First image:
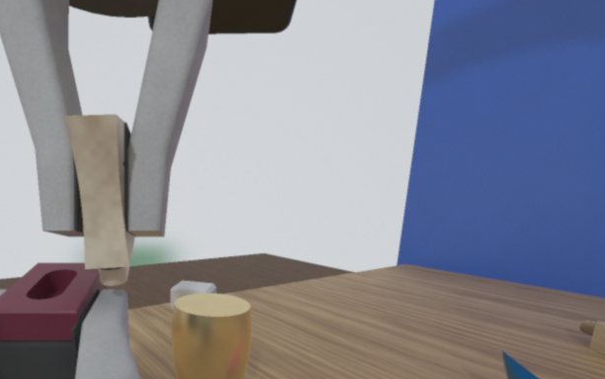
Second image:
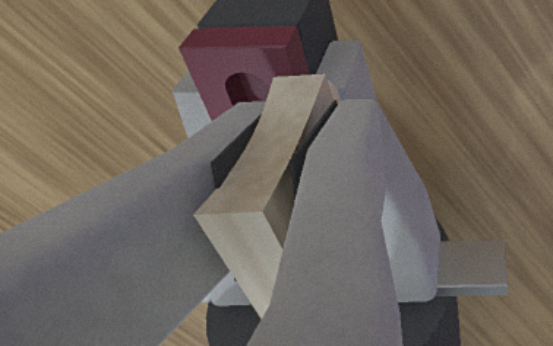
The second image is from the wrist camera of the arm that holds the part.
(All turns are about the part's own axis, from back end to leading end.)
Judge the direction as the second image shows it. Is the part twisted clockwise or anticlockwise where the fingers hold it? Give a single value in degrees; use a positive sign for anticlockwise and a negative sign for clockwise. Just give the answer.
4

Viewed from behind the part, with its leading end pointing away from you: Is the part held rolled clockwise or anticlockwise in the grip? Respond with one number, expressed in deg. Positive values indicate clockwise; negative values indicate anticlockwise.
-4

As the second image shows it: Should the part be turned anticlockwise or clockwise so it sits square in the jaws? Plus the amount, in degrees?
Clockwise, 4 deg

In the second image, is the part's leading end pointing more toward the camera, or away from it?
Away

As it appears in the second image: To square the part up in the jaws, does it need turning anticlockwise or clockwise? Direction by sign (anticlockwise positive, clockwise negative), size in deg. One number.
-4
